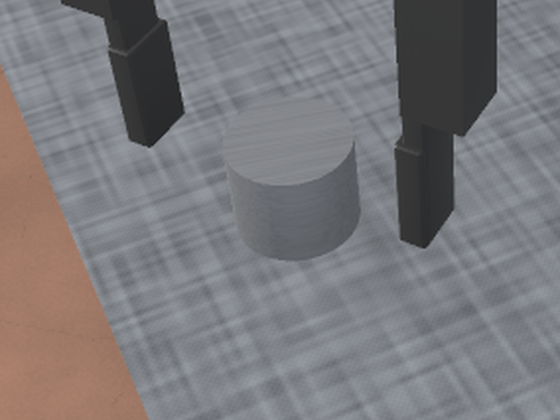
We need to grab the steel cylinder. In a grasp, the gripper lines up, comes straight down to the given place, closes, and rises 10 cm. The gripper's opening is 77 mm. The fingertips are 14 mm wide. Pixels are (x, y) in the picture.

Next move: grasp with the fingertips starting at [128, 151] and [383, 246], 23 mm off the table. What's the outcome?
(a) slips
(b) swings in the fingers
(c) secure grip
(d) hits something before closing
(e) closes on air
a
